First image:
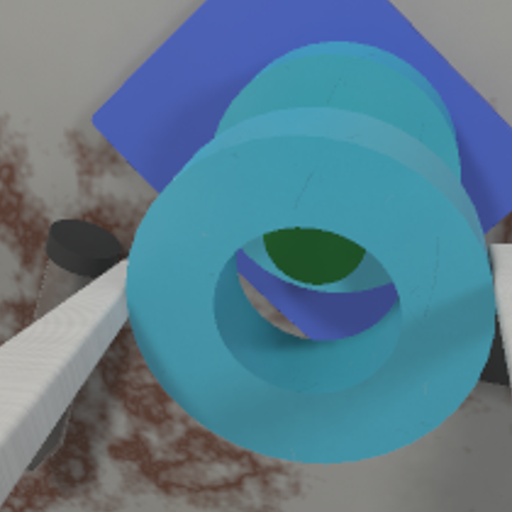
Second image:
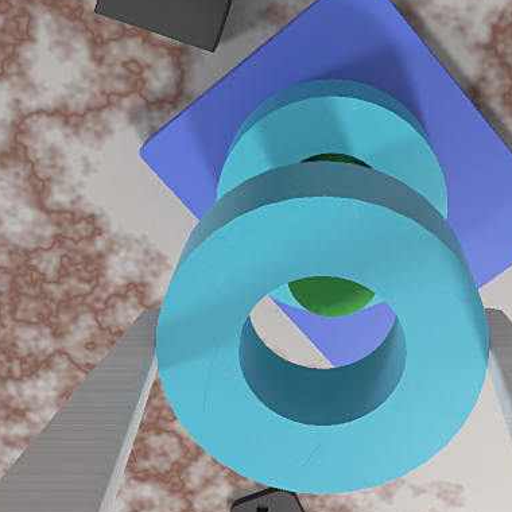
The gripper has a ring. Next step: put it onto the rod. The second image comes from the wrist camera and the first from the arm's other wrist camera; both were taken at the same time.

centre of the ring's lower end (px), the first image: (319, 267)
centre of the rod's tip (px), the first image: (314, 237)
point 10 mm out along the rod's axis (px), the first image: (308, 256)
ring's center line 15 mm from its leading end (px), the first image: (310, 301)
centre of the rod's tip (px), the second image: (333, 274)
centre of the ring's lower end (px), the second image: (322, 301)
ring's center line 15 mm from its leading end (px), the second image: (322, 338)
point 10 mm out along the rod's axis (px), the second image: (334, 295)
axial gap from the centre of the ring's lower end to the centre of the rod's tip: 14.0 mm
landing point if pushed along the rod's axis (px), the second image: (322, 272)
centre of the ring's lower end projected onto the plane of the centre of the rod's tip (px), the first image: (327, 240)
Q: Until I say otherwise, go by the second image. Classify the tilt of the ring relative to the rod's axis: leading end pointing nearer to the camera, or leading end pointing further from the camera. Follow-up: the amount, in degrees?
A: 0°
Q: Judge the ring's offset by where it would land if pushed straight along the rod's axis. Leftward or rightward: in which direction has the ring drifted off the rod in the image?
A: Leftward
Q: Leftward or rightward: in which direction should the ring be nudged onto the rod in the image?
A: Rightward
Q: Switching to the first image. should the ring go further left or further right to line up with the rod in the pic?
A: further left
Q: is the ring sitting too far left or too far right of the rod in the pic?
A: too far right
